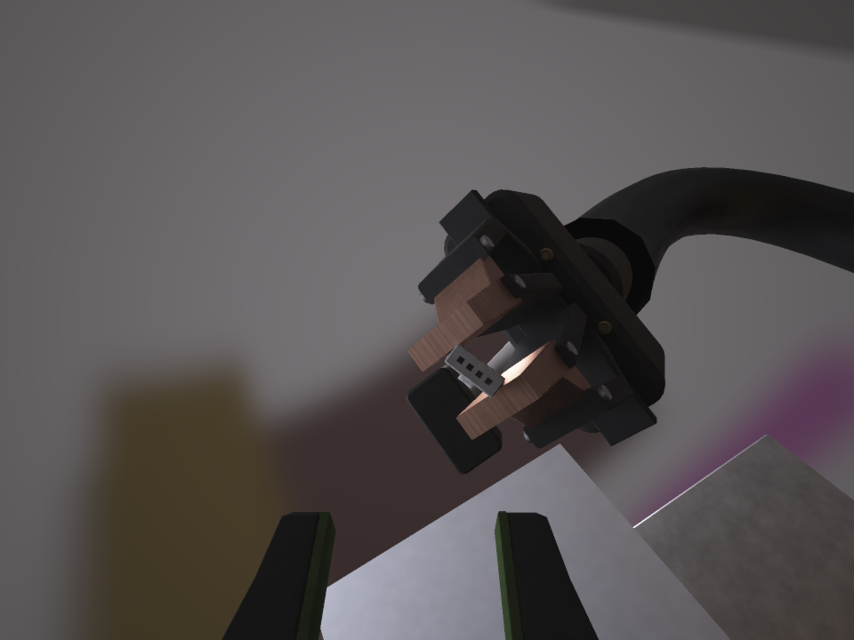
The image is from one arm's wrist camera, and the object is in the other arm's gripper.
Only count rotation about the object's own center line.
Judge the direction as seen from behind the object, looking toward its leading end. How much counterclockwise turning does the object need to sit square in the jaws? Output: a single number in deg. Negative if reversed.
16
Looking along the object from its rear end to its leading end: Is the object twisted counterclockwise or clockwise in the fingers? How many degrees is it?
Clockwise, 16°
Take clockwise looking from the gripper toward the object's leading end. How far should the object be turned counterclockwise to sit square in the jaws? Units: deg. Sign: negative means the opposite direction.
16
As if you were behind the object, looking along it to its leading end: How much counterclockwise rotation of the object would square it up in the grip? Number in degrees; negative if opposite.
16
